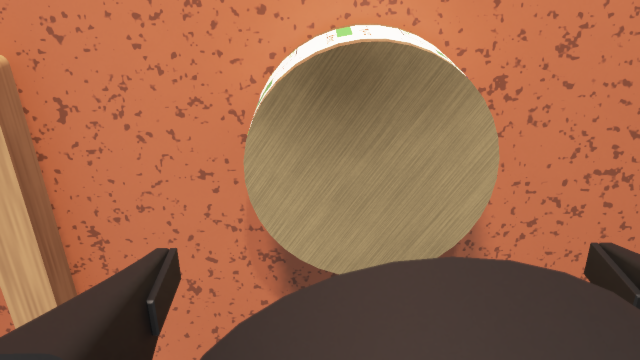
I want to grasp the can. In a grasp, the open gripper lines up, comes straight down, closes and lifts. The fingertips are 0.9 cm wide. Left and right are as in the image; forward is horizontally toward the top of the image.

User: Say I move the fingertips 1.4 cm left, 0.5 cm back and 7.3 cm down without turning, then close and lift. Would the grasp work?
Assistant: No.

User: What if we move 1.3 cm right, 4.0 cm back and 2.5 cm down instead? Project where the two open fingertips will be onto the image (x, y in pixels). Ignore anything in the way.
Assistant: [254, 330] and [566, 326]
